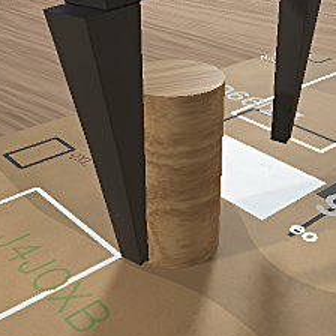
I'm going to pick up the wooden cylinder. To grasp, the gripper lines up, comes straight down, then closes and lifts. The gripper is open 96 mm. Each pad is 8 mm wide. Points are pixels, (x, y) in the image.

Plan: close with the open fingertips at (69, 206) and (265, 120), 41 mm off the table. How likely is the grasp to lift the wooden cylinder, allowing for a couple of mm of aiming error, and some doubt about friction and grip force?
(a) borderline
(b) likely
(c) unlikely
b
